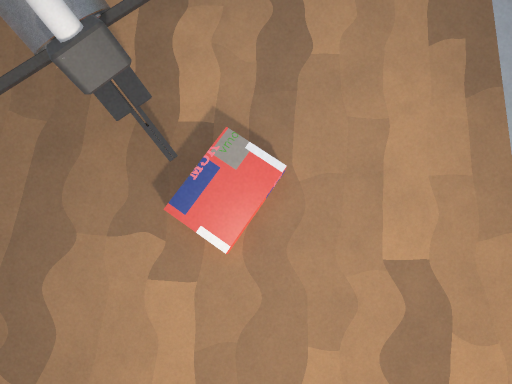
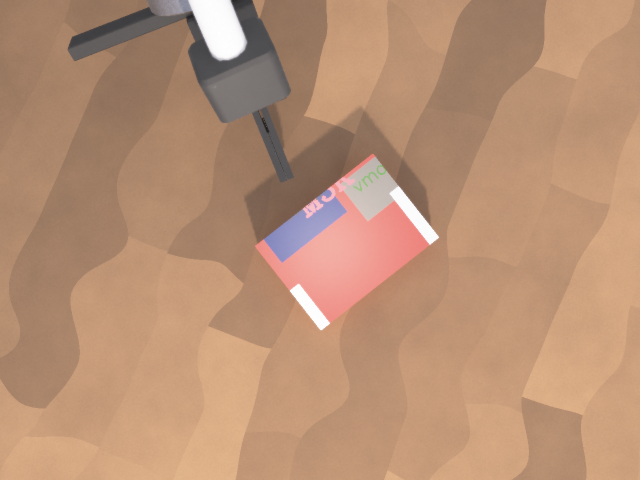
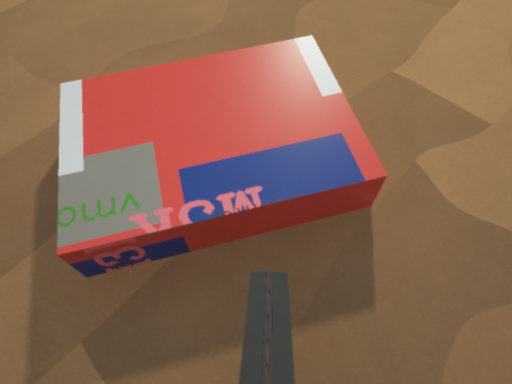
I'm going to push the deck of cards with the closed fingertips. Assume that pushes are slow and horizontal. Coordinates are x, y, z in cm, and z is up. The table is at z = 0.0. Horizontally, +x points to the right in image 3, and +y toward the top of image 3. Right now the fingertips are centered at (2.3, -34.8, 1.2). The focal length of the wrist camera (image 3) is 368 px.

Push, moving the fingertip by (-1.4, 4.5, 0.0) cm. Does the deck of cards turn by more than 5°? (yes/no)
no

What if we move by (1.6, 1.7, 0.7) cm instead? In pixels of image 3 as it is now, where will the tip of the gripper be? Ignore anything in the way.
(338, 220)

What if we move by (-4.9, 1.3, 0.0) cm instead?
(68, 251)

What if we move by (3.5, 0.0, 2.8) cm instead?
(493, 258)
